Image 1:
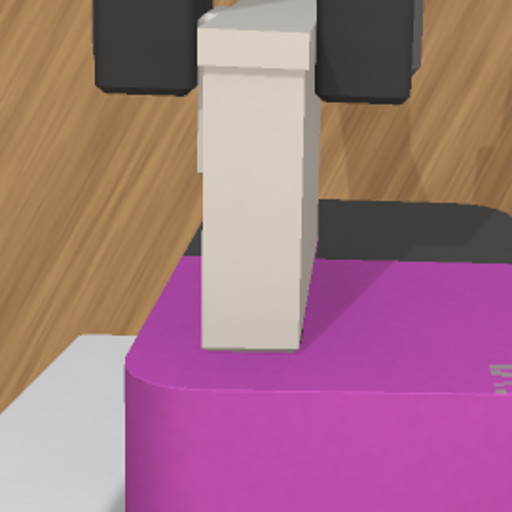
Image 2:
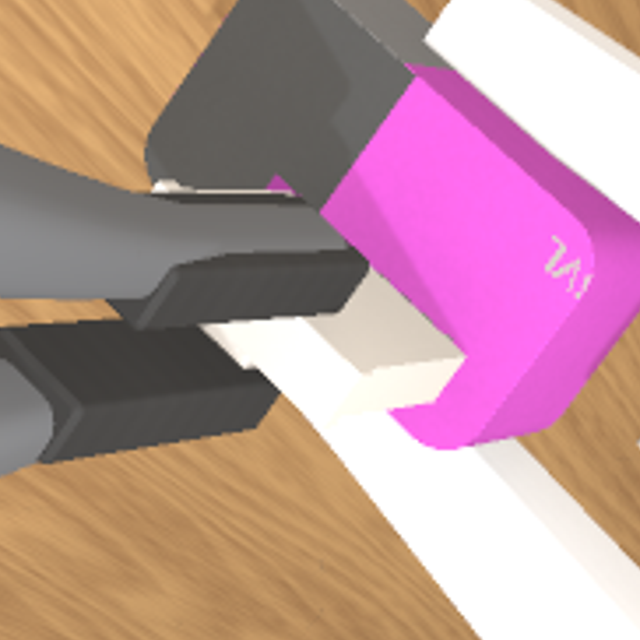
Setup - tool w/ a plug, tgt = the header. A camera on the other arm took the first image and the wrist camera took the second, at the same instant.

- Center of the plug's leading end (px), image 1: (267, 290)
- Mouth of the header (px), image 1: (268, 282)
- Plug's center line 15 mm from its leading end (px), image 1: (271, 69)
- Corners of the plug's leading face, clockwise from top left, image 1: (244, 242), (317, 244), (298, 354), (201, 352)
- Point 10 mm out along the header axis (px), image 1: (271, 140)
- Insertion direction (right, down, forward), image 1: [-0.05, 0.98, 0.20]
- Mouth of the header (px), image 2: (346, 280)
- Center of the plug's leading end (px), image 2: (363, 295)
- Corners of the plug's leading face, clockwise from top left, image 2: (293, 191), (468, 356), (435, 401), (261, 236)
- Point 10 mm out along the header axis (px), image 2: (282, 283)
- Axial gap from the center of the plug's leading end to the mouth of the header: 0 mm
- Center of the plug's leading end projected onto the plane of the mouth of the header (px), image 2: (364, 295)
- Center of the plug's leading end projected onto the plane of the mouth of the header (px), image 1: (267, 293)
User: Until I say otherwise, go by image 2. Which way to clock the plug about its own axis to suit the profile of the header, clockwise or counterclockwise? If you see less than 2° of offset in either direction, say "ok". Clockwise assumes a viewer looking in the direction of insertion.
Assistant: ok
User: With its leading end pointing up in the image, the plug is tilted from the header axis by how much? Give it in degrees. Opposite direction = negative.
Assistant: 0
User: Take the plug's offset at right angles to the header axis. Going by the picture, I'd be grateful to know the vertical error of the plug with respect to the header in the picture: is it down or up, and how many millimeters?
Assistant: Down, 1 mm
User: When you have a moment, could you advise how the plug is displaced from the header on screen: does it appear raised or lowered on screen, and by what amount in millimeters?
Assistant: Lowered, 1 mm
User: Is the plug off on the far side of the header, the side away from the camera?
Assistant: No
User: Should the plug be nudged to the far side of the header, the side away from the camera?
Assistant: Yes
